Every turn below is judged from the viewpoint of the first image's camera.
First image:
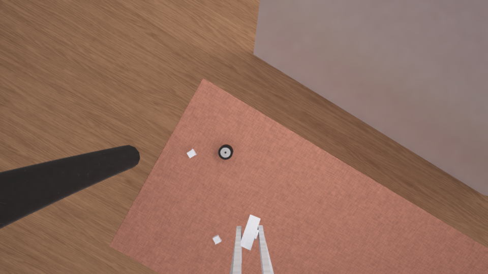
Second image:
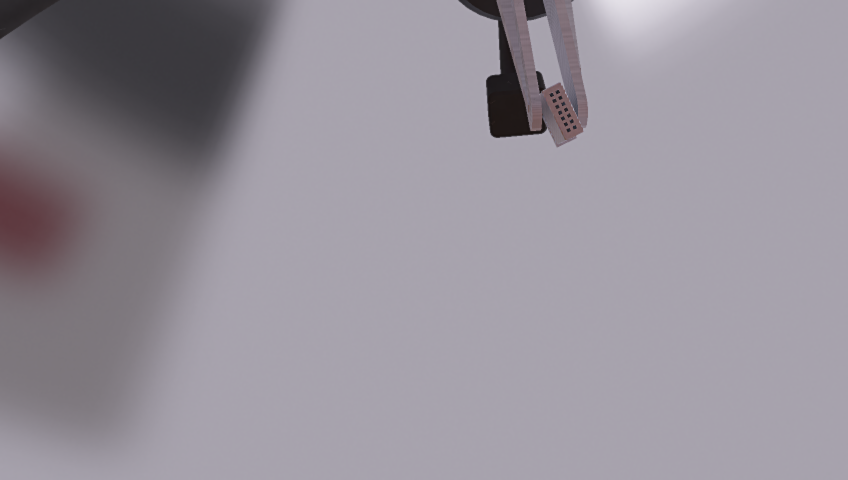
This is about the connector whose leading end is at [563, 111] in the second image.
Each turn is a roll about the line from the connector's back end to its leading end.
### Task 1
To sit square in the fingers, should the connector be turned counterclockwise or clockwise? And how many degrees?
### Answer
counterclockwise, 23 degrees

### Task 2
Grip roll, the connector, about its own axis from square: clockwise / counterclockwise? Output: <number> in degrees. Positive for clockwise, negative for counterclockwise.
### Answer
+23

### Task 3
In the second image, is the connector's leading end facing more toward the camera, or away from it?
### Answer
toward
